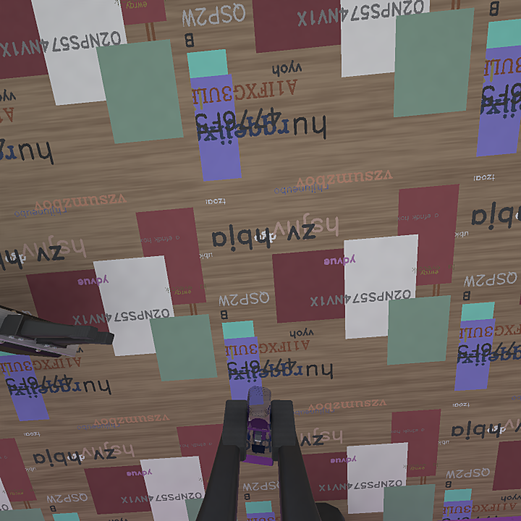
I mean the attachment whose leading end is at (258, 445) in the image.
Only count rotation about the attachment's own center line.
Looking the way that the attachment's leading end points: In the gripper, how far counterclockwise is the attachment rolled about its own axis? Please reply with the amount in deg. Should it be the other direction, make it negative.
-6.8
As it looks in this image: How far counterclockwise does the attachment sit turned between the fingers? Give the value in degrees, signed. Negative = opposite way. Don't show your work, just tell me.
-6.8
